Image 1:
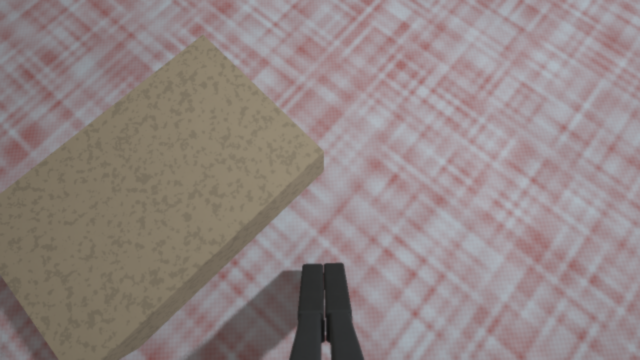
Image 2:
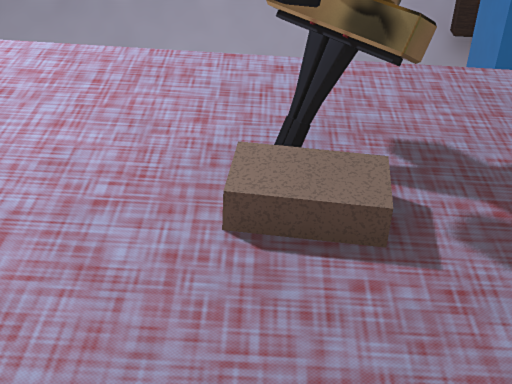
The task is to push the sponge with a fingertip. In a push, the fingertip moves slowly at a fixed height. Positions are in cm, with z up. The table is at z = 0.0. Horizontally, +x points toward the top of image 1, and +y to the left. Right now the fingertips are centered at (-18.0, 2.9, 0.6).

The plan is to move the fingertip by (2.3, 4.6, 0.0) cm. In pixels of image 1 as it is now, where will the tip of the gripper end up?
(217, 219)

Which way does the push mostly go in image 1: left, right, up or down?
left

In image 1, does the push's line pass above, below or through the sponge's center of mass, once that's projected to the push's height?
Through it

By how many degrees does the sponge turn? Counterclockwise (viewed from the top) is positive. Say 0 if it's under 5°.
0

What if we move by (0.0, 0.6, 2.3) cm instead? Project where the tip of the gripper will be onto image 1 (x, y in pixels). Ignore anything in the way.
(307, 284)

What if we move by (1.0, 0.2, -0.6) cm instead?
(318, 251)

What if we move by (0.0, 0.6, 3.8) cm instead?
(303, 293)

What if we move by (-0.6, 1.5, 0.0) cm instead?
(286, 291)
